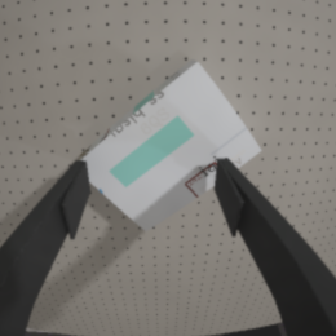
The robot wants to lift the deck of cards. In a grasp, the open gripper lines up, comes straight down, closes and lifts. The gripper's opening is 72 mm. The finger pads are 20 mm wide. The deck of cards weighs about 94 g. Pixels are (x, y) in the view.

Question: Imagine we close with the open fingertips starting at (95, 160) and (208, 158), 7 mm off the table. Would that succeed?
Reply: No.
